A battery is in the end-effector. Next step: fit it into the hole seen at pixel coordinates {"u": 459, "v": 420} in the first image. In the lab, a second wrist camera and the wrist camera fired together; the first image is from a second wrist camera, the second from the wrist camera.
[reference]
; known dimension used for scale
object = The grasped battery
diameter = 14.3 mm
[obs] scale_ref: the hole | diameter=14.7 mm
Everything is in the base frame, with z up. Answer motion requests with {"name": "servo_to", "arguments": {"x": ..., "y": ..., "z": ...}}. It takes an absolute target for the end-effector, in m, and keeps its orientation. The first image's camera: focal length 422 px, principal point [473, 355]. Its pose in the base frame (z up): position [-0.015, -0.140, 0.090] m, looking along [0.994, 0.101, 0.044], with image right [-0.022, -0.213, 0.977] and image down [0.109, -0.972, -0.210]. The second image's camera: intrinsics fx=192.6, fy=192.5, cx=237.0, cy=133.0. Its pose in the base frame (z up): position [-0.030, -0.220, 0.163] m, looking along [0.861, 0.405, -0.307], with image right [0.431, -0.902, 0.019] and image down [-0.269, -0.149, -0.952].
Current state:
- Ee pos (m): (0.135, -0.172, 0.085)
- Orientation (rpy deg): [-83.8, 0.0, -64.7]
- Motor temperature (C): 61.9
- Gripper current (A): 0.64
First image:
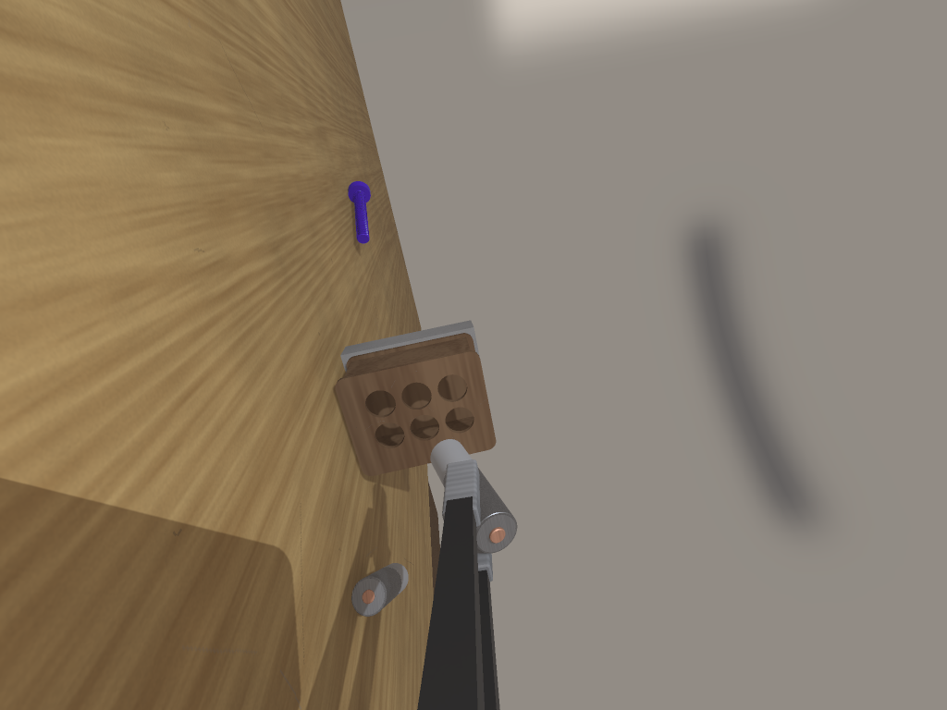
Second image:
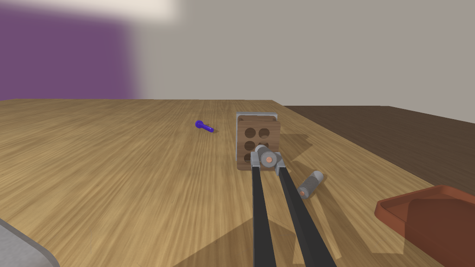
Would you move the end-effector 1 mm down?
{"name": "servo_to", "arguments": {"x": 0.135, "y": -0.172, "z": 0.084}}
